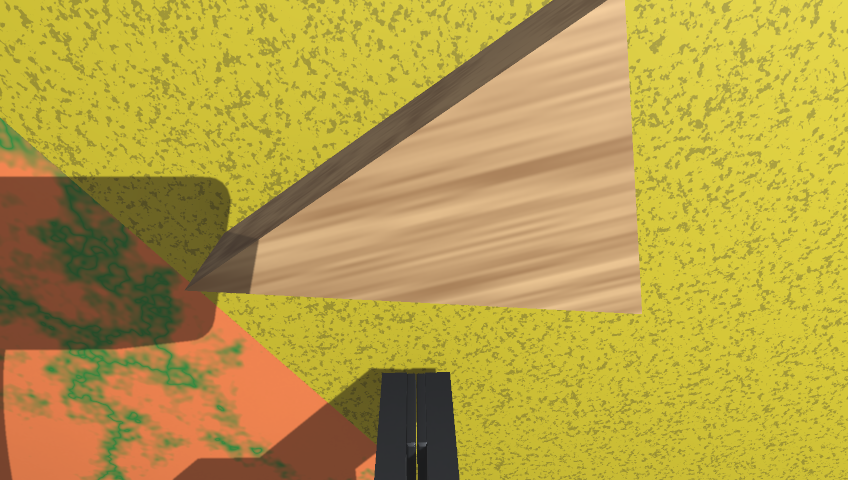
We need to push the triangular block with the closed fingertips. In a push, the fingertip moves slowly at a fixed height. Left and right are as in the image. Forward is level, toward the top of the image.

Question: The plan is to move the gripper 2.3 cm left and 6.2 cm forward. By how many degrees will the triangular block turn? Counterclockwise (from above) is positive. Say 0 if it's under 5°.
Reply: -42

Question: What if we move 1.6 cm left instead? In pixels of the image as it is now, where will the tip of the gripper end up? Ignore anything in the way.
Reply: (345, 394)
